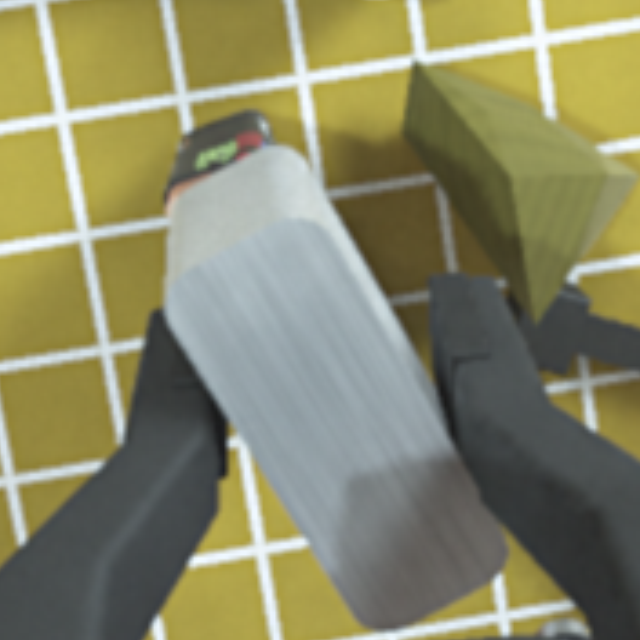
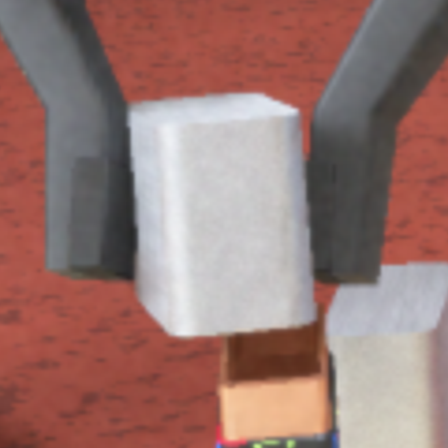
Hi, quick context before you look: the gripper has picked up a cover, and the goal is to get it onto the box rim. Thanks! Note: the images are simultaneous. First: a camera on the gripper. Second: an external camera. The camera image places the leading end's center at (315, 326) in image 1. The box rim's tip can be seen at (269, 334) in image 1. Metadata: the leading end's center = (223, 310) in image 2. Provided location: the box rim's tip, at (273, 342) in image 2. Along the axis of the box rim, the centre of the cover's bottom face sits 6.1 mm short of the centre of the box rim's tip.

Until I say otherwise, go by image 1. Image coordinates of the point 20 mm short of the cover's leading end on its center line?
(331, 388)
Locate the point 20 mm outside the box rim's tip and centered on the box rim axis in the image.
(272, 381)
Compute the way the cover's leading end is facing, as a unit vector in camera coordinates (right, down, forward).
[-0.09, -0.21, 0.97]
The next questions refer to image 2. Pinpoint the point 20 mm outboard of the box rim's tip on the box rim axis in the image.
(265, 222)
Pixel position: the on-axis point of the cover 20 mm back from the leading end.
(214, 186)
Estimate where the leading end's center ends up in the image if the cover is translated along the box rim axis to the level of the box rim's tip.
(226, 347)
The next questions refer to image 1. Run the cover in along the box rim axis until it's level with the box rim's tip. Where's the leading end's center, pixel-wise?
(313, 314)
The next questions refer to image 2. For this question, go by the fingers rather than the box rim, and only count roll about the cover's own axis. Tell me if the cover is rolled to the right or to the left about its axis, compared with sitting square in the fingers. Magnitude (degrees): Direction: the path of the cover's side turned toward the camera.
Right, 23°
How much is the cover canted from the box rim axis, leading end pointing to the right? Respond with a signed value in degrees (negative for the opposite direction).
1
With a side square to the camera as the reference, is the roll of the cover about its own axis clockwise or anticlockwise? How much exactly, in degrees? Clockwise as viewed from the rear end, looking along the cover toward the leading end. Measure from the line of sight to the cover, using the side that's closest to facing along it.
Anticlockwise, 7°
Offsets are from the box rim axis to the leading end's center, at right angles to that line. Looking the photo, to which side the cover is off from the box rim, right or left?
Left
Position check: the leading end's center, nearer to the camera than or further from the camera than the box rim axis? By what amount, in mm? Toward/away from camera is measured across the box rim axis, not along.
Nearer, 0.4 mm
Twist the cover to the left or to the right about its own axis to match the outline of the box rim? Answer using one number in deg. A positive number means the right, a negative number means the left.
-9
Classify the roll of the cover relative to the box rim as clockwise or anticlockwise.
Anticlockwise
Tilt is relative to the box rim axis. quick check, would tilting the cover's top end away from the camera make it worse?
yes
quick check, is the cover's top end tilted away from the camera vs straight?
yes
